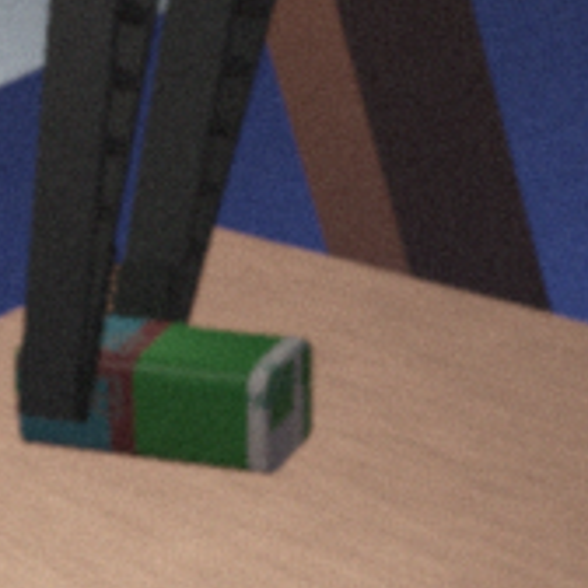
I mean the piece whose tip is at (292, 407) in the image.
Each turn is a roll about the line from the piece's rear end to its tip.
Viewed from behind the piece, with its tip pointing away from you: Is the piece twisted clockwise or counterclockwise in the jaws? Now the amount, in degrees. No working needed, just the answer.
Clockwise, 30°
